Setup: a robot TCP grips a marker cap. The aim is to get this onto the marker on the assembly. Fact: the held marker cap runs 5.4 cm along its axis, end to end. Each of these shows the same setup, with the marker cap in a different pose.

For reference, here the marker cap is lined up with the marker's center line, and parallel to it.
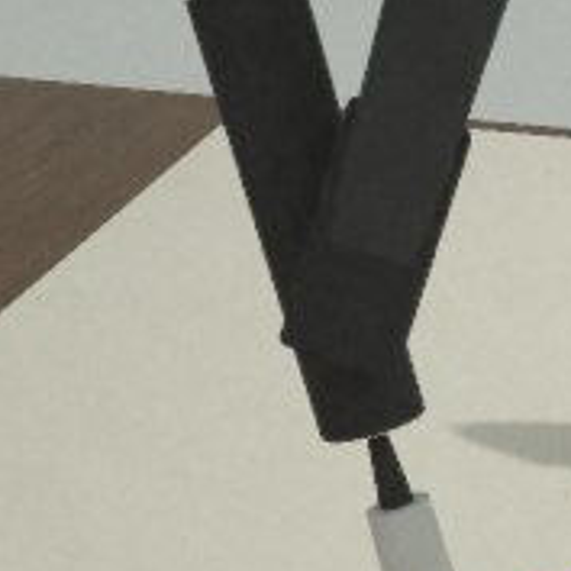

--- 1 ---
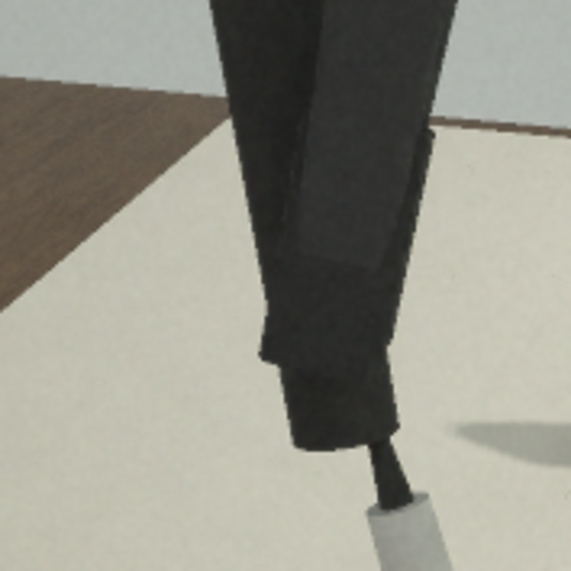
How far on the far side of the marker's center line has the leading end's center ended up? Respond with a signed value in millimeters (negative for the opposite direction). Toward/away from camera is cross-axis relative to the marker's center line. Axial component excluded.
0.6
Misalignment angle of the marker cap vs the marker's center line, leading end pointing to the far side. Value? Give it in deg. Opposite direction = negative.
1
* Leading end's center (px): [346, 436]

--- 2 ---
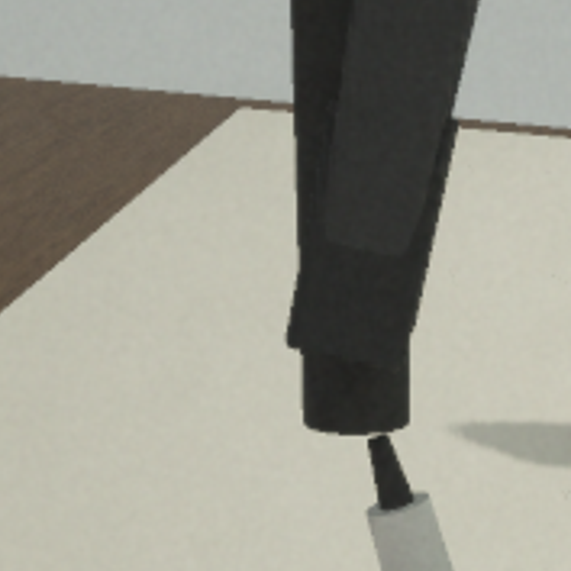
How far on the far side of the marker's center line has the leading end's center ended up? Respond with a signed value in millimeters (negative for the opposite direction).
3.4
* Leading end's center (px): [356, 423]

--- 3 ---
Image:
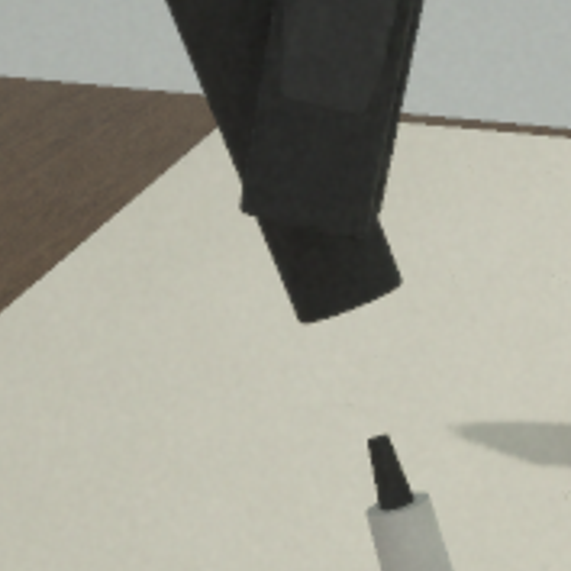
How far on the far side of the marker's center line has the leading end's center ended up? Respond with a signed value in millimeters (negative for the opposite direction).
-0.7
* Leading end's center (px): [351, 303]

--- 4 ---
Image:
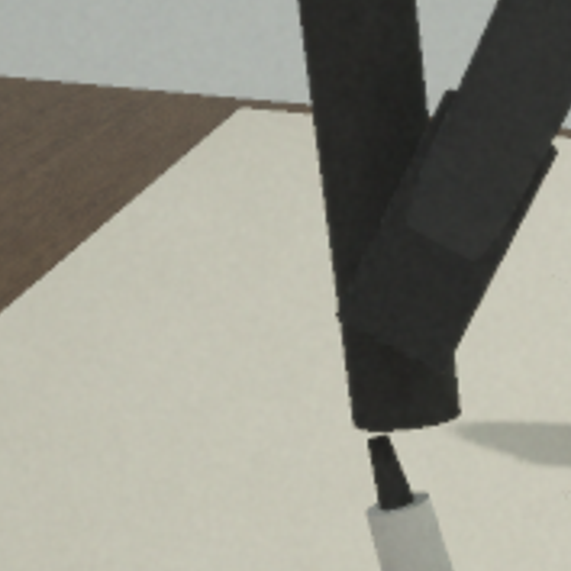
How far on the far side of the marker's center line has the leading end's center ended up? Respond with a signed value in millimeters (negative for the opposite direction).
-0.6
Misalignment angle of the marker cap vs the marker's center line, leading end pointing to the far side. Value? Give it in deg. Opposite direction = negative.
-2
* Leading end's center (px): [407, 420]

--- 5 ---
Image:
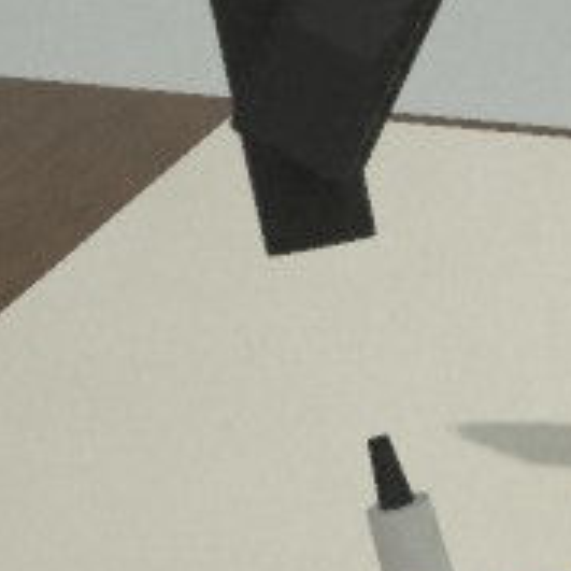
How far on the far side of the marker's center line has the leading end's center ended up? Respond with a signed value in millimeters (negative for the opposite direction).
1.6
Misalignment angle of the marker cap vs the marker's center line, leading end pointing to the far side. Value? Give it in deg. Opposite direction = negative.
-3
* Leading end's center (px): [322, 246]

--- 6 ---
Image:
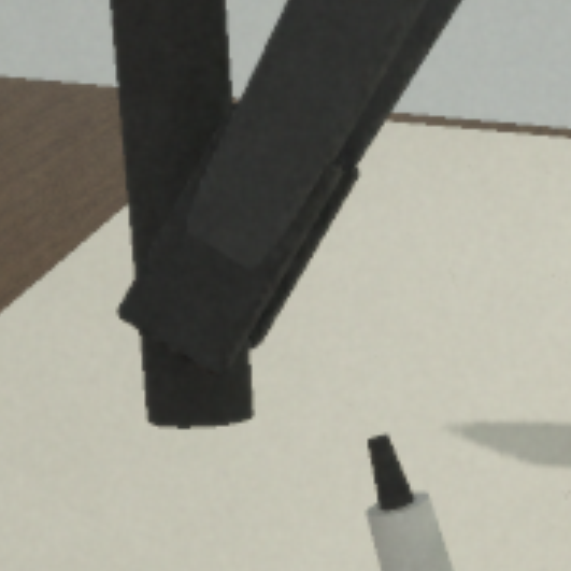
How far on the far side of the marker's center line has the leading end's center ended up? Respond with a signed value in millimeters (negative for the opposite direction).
9.9
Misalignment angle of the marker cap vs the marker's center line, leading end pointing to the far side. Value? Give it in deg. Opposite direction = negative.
-1
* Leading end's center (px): [201, 419]

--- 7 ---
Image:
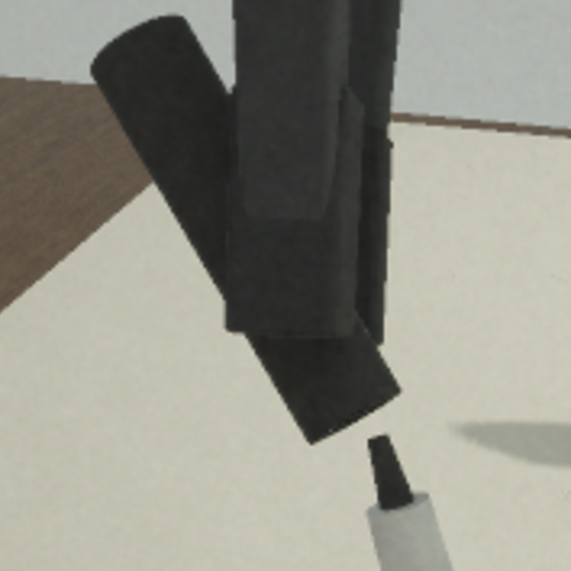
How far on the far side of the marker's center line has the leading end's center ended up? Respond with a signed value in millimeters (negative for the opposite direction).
1.0
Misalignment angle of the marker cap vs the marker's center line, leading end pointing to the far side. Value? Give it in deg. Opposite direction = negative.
-15
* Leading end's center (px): [356, 418]
